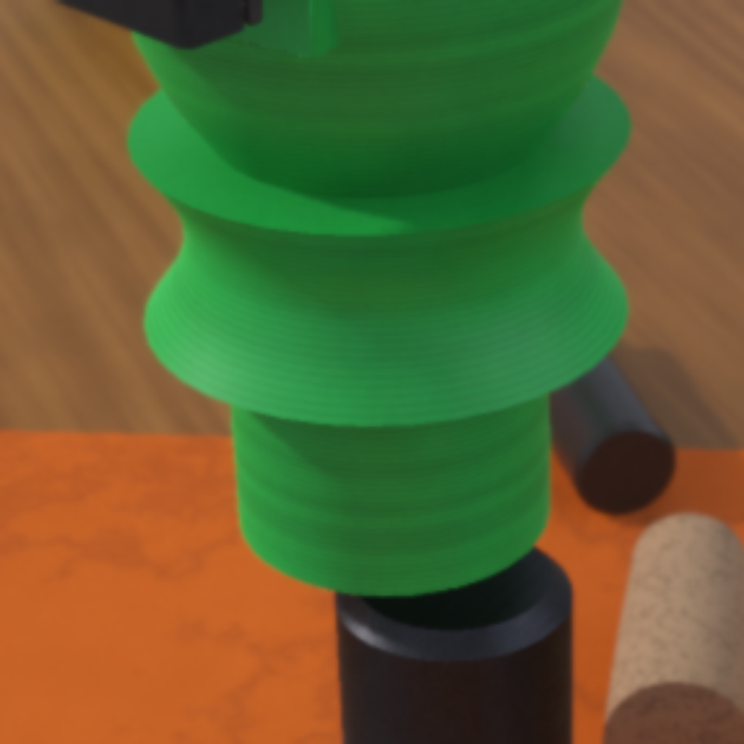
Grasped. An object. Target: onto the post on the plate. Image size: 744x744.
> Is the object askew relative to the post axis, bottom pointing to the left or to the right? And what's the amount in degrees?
0.0°
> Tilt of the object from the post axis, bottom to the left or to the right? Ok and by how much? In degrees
0.0°
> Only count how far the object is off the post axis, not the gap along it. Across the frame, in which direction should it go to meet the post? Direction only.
right
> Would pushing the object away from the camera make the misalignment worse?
Yes
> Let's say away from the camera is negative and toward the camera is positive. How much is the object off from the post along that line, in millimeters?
-4.7 mm
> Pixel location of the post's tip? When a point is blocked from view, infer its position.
(453, 575)
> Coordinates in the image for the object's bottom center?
(394, 513)
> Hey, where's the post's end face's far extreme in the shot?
(450, 524)
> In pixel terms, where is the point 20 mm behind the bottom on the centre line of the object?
(387, 323)
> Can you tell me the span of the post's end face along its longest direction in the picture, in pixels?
197
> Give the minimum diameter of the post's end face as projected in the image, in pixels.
106
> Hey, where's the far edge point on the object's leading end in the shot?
(393, 436)
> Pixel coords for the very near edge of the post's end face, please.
(456, 630)
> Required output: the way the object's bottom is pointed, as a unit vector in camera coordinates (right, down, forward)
[0.02, 0.83, 0.56]
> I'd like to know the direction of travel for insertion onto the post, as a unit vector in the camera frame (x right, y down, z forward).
[0.02, 0.83, 0.56]
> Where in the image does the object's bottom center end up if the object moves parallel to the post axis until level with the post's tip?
(396, 550)
